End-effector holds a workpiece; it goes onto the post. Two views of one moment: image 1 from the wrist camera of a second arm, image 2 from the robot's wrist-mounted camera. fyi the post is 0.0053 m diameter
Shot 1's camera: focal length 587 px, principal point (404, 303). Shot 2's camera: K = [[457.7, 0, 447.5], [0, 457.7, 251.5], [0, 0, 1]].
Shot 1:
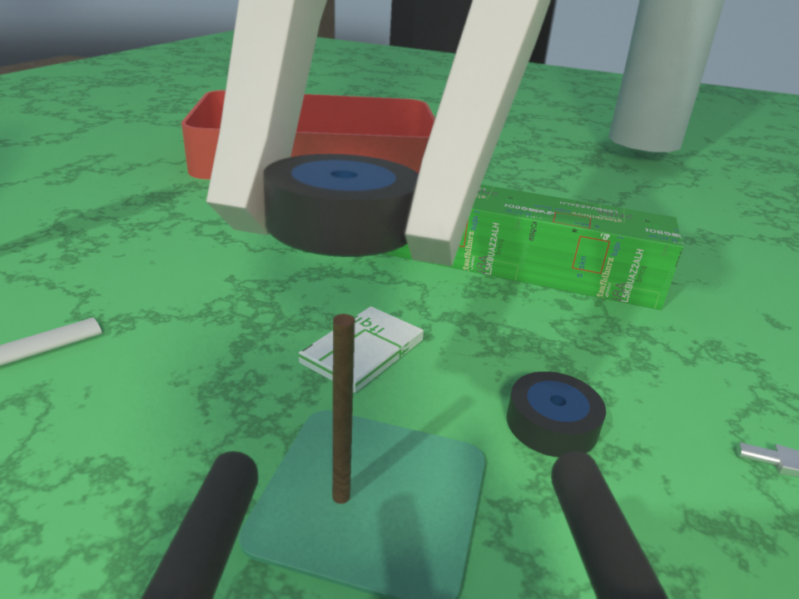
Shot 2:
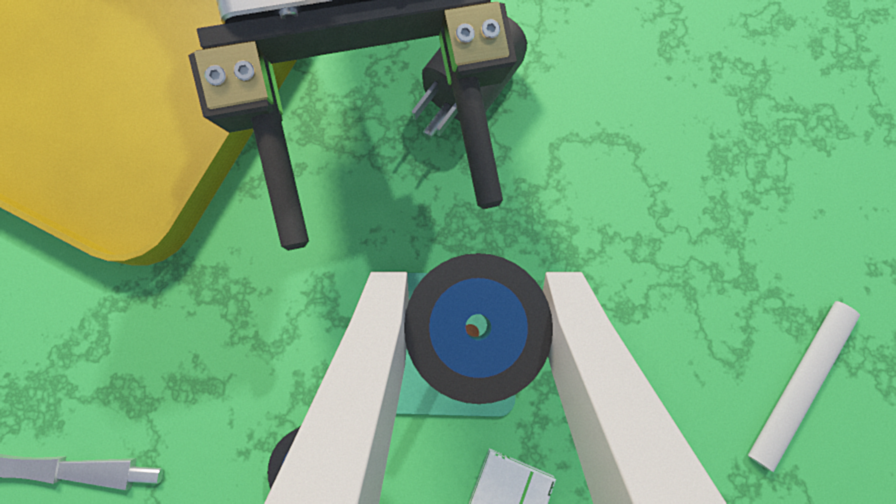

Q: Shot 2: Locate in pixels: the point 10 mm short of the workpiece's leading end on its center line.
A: (478, 326)
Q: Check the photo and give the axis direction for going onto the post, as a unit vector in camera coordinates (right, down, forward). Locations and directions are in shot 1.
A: [-0.07, 0.85, 0.52]
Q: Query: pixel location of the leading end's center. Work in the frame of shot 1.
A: (342, 227)
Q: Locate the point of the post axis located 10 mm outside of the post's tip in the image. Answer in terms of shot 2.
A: (472, 333)
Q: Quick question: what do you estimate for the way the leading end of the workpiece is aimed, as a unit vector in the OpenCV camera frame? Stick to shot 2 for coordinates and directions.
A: [0.00, 0.11, 0.99]
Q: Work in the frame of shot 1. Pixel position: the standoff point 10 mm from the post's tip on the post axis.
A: (344, 283)
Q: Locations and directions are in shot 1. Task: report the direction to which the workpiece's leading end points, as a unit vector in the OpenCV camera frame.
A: [-0.08, 0.88, 0.47]
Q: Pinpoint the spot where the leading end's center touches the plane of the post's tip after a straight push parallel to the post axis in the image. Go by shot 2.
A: (470, 325)
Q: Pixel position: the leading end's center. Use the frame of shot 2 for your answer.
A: (475, 324)
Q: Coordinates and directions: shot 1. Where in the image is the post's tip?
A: (344, 319)
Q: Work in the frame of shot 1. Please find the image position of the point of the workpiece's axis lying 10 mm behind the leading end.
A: (344, 182)
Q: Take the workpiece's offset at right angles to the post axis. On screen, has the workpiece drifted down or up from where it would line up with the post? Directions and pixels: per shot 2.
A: Up
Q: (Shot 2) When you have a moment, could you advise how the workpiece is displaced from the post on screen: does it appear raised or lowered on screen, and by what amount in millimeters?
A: Raised, 2 mm
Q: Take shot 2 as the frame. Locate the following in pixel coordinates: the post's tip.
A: (470, 333)
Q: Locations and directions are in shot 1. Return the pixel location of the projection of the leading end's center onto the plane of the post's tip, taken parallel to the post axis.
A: (341, 324)
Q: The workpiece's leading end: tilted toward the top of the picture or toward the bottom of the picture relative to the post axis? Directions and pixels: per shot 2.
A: up
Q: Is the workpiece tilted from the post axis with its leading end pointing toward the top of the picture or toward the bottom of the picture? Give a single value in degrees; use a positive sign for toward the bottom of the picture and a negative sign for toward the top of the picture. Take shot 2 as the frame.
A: -3
